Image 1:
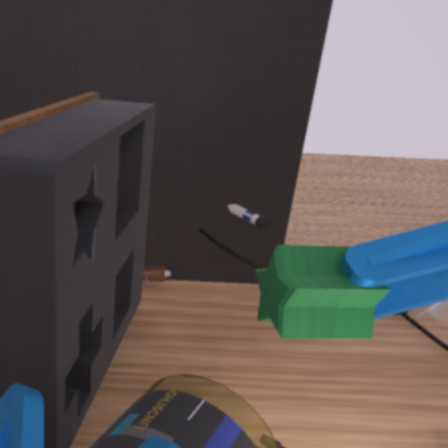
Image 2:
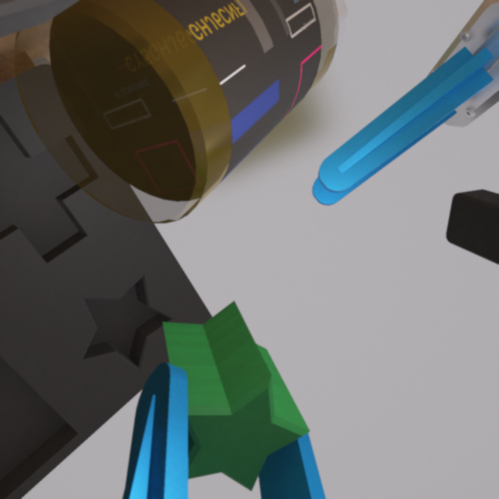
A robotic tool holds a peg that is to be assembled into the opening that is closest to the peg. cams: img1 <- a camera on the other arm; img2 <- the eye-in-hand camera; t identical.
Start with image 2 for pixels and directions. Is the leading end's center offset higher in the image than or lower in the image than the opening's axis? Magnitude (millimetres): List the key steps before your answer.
Leading end at [209, 349], opening at [126, 325]
Gap along the axis ≈ 72.7 mm
Pushed straight in, it lands at [122, 289]
Its miss has a component of 36.3 px toward the top of the picture
Scale that way ≈ 2.21 px/mm
Offset = 36.3 / 2.21 = 16.4 mm
Answer: Higher, 16.4 mm
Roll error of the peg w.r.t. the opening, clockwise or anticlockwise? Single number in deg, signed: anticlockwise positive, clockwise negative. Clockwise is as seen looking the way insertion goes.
+3
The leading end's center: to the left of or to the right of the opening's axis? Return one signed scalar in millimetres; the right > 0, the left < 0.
-0.7
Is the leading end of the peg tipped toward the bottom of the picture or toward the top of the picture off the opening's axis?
Up
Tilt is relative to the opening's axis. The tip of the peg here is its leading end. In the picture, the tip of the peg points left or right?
right
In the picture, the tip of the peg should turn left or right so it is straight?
left
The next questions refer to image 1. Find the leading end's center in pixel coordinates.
[269, 292]
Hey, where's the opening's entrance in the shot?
[88, 220]
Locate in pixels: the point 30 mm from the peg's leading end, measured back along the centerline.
[346, 293]
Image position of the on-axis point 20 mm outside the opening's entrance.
[137, 227]
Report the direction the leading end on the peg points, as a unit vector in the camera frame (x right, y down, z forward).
[-0.99, -0.02, -0.13]
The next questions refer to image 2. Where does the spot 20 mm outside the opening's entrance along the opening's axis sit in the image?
[144, 340]
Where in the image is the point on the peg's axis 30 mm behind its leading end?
[232, 421]
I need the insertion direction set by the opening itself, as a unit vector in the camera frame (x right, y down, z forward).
[-0.58, -0.17, 0.79]
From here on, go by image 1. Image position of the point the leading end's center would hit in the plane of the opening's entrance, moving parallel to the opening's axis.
[81, 261]
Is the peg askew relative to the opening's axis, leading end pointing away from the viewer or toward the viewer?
Toward
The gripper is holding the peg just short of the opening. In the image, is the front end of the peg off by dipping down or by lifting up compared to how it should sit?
down
